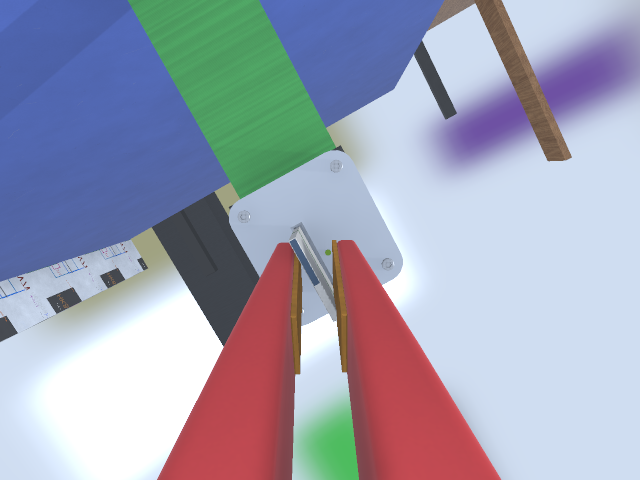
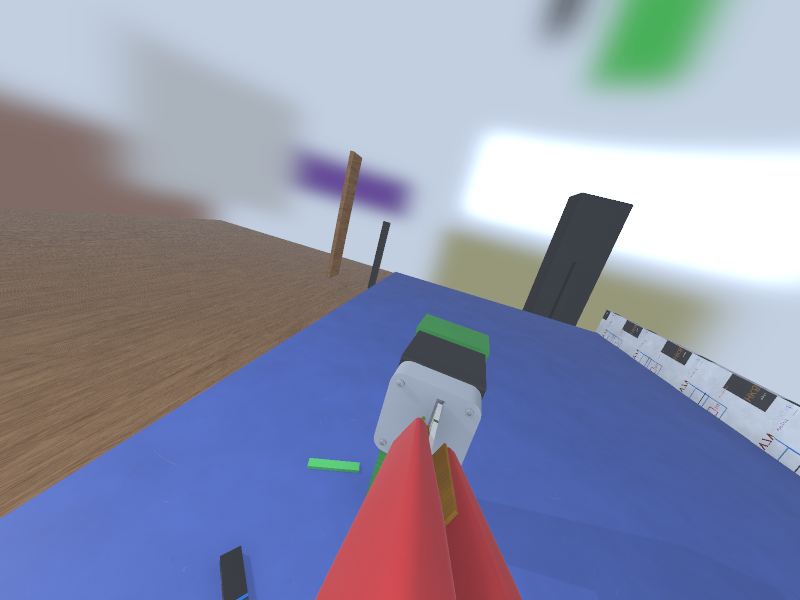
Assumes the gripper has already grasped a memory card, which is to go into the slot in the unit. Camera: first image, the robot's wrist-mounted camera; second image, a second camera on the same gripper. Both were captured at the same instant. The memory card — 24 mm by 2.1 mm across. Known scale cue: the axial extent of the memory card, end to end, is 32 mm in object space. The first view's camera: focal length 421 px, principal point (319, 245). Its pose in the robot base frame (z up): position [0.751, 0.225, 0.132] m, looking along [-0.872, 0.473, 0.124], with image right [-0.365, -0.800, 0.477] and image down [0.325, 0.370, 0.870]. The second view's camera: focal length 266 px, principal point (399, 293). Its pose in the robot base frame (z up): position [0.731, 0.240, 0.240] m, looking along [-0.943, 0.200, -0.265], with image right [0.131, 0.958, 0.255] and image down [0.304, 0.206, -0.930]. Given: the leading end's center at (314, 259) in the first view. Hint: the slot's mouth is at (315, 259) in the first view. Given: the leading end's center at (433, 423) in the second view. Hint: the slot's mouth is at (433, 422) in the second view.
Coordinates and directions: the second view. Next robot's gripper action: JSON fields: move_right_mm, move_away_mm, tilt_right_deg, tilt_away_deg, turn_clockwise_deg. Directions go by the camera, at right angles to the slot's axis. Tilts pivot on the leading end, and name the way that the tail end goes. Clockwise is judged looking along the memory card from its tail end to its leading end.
{"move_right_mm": -0.1, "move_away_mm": -0.1, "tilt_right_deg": 0, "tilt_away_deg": 0, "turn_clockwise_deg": 0}

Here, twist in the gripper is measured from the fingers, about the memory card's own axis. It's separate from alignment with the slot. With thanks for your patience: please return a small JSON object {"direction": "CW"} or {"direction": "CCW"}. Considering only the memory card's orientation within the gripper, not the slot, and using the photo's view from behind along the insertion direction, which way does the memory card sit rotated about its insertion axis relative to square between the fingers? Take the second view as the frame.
{"direction": "CCW"}

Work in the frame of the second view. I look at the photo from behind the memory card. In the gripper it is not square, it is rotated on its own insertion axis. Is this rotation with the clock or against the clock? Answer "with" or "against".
against
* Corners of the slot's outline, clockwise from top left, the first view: (293, 228), (300, 224), (336, 289), (329, 293)
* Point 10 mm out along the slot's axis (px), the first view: (315, 264)
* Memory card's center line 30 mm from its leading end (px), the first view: (314, 278)
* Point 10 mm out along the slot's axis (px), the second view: (429, 436)
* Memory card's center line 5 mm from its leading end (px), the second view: (431, 429)
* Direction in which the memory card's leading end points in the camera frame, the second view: [0.29, -0.19, 0.94]
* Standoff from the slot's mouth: 0.0 cm
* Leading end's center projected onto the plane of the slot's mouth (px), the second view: (433, 422)
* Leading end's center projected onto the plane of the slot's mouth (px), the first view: (314, 259)

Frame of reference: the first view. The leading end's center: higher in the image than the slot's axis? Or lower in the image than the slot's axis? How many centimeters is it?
0.0 cm
